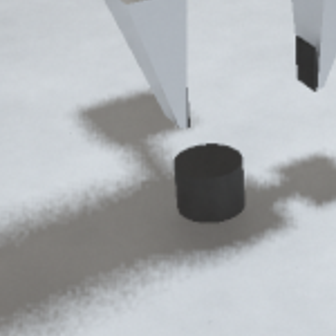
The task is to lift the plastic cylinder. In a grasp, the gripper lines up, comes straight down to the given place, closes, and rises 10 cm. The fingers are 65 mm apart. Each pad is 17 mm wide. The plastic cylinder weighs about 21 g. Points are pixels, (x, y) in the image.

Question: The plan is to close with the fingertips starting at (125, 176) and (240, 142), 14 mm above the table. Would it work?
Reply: No.
